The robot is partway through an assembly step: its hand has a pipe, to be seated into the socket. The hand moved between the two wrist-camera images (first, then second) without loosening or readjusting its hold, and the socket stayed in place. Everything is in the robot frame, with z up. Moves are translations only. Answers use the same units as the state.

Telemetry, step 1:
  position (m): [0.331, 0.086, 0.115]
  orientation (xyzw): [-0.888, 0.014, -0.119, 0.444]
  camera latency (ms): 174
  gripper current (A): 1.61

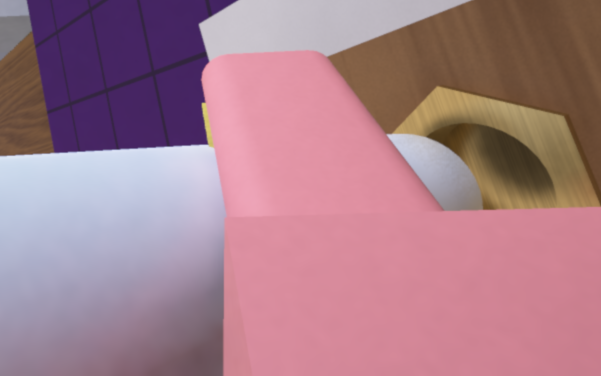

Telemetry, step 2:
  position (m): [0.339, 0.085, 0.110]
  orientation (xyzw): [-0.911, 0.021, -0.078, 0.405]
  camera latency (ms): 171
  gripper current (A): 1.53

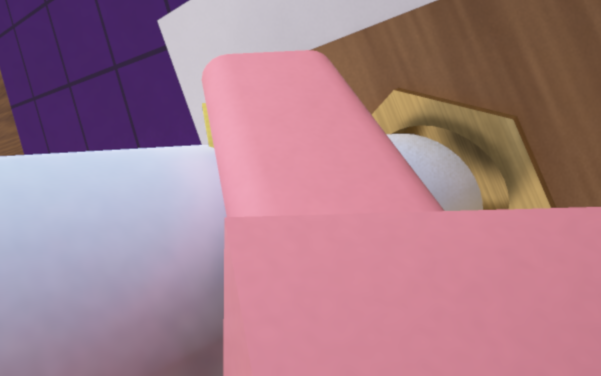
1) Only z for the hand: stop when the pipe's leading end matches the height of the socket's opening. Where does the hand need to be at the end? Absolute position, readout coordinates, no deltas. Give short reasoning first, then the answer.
Now at [0.339, 0.085, 0.110]
Move by [0.000, 0.000, -0.013]
x: 0.339 + 0.000 = 0.339
y: 0.085 + 0.000 = 0.085
z: 0.110 - 0.013 = 0.097
Final answer: [0.339, 0.085, 0.097]
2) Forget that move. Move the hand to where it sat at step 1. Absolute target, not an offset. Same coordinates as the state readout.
[0.331, 0.086, 0.115]
